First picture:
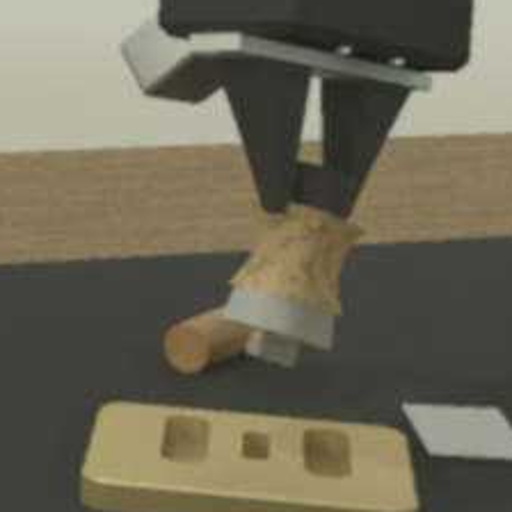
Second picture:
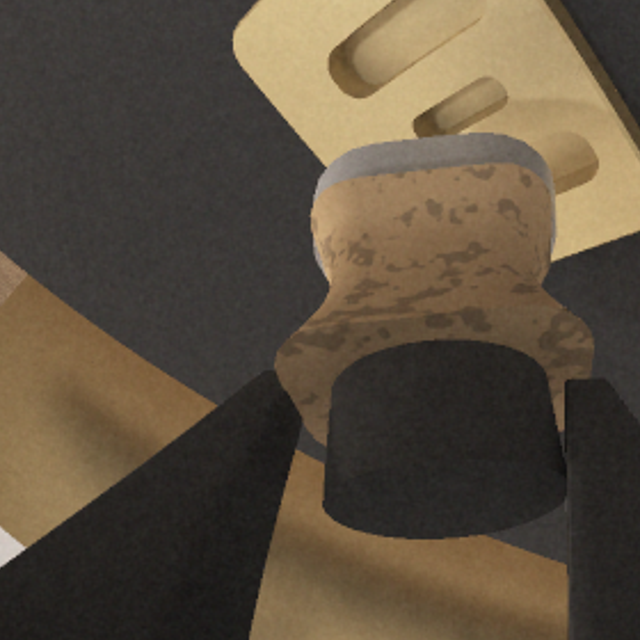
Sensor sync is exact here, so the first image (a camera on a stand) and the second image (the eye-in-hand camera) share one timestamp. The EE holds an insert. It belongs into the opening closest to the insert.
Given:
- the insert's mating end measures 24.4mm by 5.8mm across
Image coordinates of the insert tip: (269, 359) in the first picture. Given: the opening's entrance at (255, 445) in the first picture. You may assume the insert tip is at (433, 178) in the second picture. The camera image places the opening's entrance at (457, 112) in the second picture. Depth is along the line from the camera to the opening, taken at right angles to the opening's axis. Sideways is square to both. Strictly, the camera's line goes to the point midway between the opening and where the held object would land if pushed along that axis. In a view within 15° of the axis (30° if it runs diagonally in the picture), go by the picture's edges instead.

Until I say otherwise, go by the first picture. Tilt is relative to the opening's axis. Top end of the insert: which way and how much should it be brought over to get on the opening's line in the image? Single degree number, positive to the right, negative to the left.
-10°
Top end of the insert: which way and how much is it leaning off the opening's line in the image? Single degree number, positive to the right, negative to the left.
10°
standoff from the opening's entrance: 28.7 mm
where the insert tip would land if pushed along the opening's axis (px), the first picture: (263, 441)
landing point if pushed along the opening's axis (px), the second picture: (479, 111)
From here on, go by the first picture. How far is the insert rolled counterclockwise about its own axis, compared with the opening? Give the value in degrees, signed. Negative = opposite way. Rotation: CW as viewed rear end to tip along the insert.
-34
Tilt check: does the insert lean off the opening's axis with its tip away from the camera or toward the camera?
toward
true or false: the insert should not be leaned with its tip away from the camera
false
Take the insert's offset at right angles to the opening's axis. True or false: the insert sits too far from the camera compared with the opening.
True
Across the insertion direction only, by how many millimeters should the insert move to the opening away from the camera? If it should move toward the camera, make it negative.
-4.8 mm
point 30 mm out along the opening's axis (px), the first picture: (262, 359)
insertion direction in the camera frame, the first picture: [-0.01, 0.97, 0.23]
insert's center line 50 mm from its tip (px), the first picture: (308, 215)
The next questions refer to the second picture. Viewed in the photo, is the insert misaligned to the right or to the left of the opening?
Right
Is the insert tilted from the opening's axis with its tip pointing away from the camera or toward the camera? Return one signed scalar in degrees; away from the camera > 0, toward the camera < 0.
14
